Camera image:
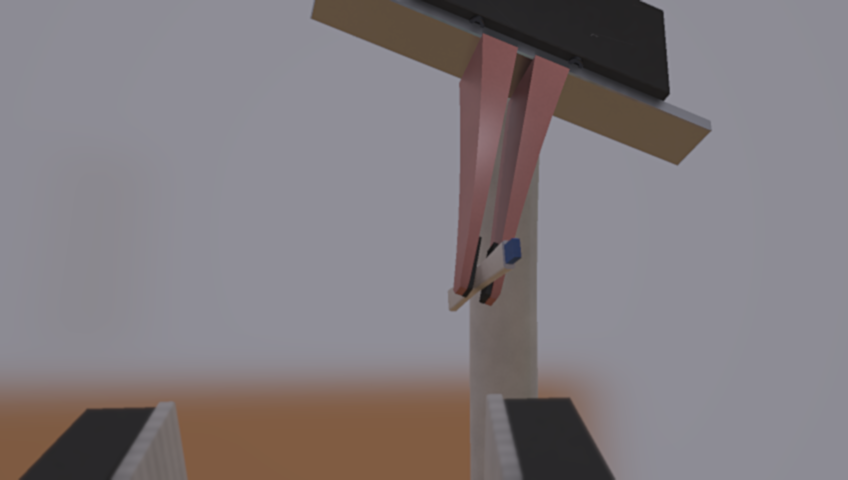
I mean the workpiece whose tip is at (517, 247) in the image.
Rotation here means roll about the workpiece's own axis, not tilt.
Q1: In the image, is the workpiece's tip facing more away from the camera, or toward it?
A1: Toward
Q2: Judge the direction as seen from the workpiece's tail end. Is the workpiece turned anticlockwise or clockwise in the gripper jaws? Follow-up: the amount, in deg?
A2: Clockwise, 18°
